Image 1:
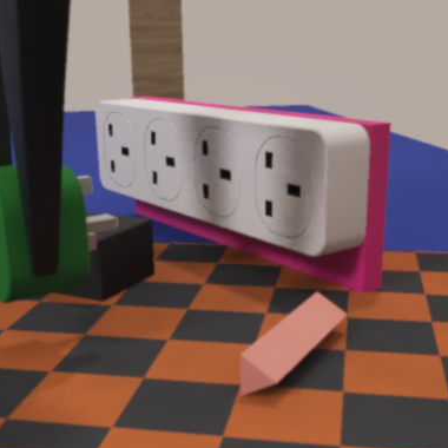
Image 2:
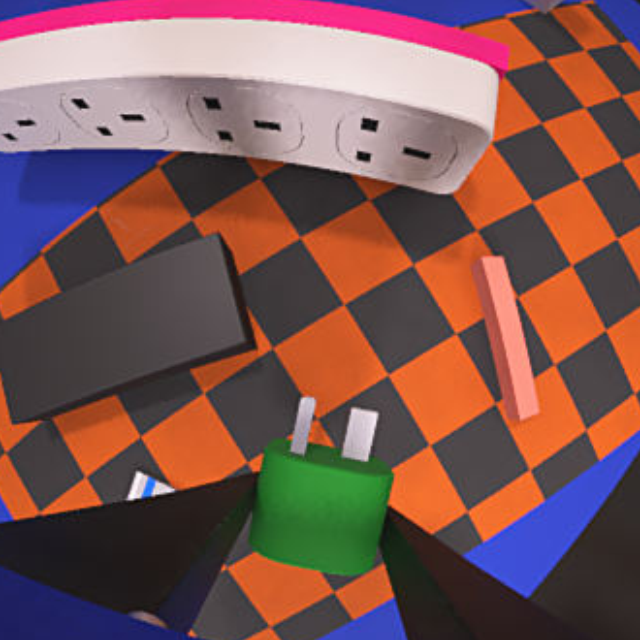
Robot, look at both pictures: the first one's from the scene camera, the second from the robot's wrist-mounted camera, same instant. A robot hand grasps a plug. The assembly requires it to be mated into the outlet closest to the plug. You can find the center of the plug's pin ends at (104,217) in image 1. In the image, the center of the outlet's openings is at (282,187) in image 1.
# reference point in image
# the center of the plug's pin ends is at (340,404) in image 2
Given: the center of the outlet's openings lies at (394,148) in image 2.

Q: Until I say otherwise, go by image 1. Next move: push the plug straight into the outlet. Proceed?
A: Yes. It's lined up and straight, so push it straight in.

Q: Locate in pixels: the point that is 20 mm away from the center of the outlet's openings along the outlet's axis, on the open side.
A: (246,193)

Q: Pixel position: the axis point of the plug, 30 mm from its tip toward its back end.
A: (27,230)

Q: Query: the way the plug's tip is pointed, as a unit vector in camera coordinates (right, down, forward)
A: [0.81, -0.20, 0.55]

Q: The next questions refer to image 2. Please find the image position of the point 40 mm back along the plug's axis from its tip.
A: (313,529)

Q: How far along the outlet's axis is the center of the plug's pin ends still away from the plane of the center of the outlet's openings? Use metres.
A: 0.087 m

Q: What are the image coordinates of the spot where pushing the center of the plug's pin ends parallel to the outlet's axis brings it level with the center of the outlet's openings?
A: (394,148)

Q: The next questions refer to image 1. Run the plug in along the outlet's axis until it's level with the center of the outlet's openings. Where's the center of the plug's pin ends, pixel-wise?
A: (282,187)
